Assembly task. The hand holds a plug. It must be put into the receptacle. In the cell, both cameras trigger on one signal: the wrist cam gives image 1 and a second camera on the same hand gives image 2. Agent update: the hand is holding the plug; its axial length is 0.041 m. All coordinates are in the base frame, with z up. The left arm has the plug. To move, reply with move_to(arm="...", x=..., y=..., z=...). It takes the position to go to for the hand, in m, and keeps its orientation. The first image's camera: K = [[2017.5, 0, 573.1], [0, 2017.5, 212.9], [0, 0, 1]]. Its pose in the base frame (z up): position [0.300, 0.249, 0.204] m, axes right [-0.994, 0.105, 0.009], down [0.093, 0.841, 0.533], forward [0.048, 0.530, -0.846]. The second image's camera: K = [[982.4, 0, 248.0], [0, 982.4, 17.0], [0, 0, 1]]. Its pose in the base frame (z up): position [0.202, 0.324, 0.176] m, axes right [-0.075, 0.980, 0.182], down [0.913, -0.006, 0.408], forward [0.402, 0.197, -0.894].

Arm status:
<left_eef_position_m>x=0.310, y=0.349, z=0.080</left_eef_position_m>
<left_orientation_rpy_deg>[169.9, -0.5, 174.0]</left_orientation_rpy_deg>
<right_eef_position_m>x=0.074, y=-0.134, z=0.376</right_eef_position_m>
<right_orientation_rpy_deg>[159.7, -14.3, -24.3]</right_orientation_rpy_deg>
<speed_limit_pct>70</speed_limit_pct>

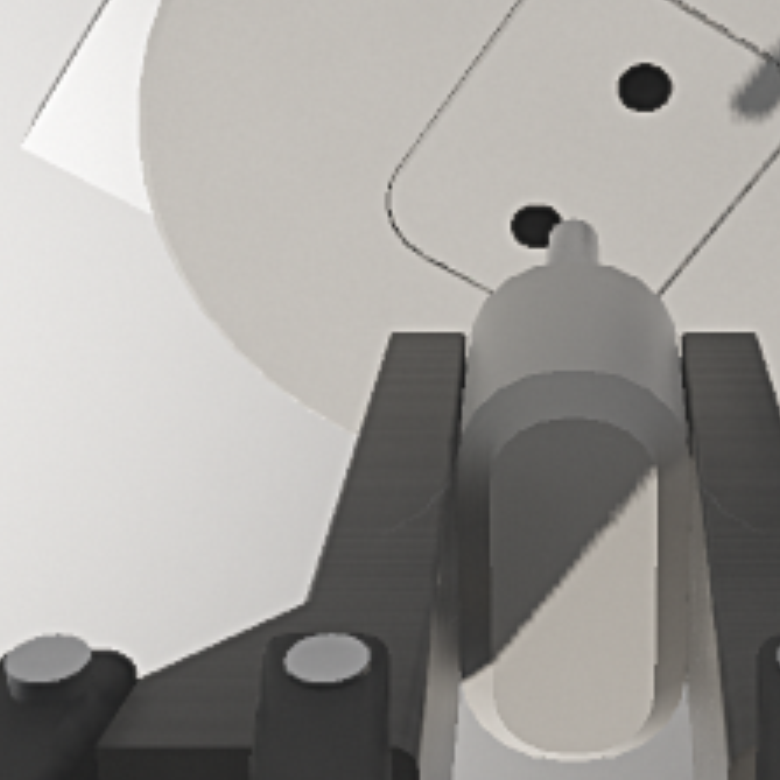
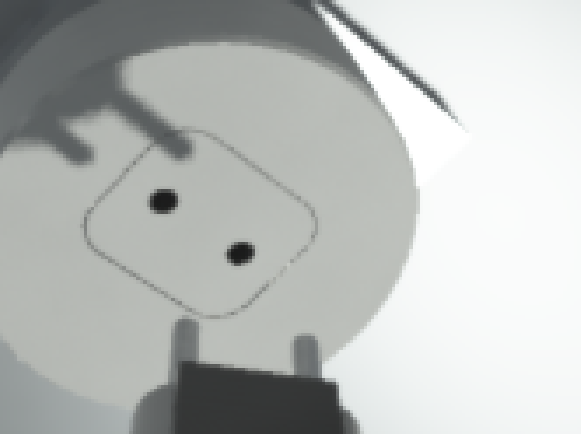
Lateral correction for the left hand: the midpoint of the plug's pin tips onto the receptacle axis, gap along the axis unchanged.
move_to(arm="left", x=0.308, y=0.346, z=0.080)
